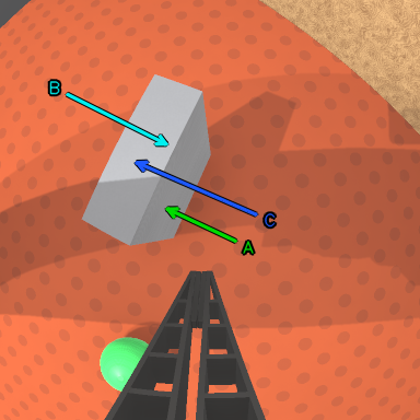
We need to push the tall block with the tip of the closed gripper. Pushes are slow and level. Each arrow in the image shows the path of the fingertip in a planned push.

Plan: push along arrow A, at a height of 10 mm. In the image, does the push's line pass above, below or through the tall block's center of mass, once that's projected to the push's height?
Below it

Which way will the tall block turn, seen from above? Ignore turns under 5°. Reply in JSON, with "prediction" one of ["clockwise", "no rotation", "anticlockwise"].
{"prediction": "clockwise"}
